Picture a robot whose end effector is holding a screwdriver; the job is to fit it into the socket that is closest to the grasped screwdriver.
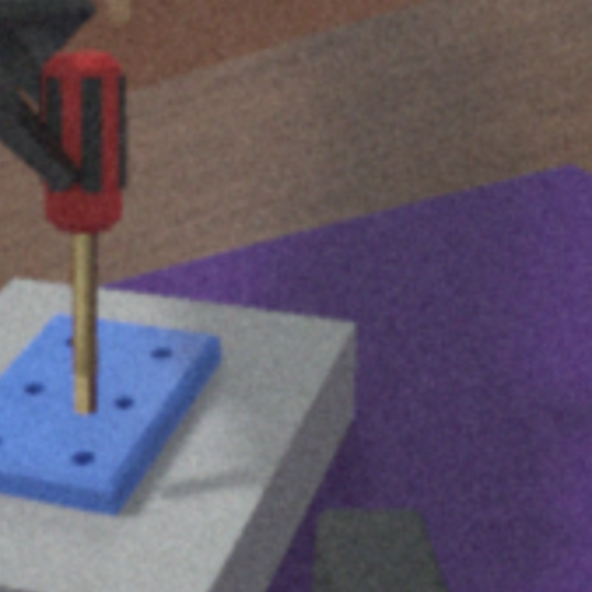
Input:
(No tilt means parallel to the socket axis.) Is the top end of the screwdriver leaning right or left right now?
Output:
Right
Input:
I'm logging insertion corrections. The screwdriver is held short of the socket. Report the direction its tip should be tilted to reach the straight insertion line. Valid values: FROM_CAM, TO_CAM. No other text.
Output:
FROM_CAM
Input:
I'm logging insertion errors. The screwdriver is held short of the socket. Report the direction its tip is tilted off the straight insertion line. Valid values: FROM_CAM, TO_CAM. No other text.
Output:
TO_CAM
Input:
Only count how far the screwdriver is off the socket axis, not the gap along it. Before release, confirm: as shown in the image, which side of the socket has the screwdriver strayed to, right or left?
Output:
Right
